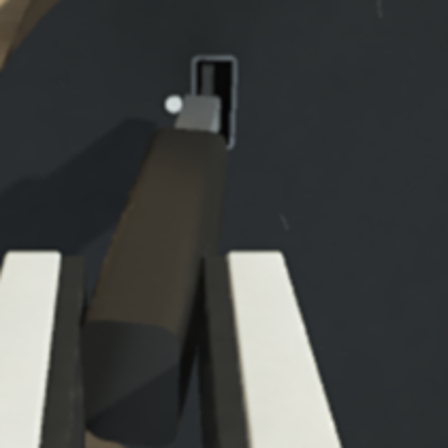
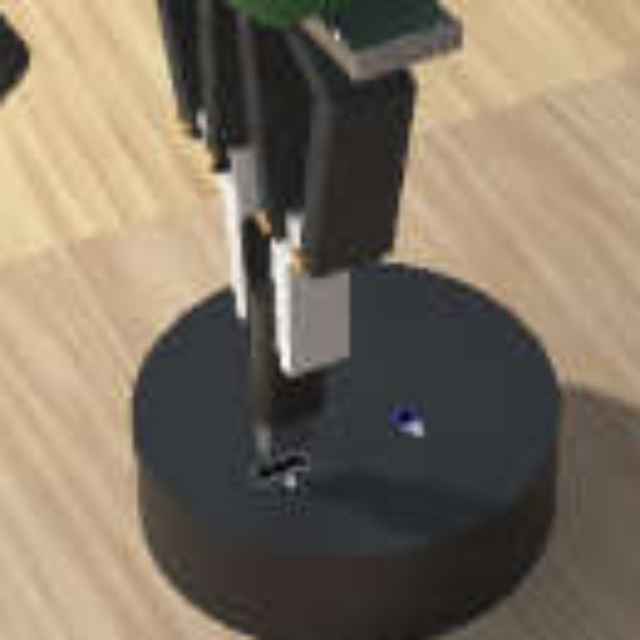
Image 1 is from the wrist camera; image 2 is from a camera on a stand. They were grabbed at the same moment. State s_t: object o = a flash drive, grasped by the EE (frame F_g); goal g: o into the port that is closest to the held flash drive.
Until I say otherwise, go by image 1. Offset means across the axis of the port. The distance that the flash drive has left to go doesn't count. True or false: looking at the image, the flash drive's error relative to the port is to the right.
False
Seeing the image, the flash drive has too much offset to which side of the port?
The left
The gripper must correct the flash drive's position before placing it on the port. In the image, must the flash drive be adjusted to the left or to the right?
To the right
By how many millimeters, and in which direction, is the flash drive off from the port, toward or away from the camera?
1 mm away from the camera
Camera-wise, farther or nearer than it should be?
Farther
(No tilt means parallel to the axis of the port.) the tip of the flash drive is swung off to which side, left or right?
right
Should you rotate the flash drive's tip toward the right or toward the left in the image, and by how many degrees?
Toward the left, 6°
